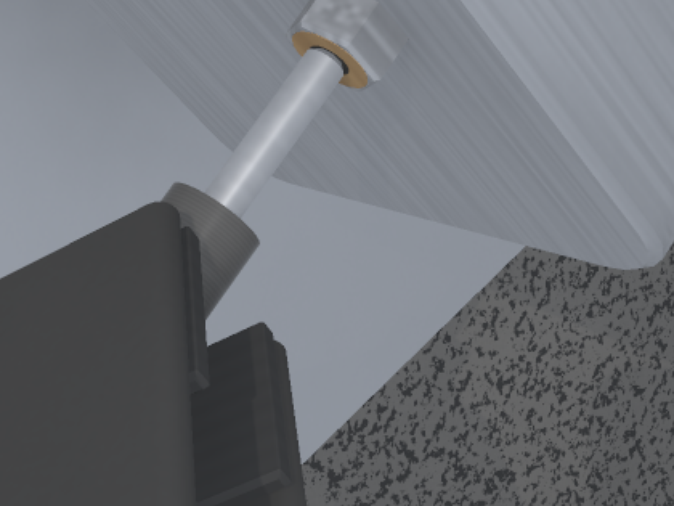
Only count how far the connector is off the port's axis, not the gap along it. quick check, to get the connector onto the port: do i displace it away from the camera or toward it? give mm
away from the camera, 0.7 mm
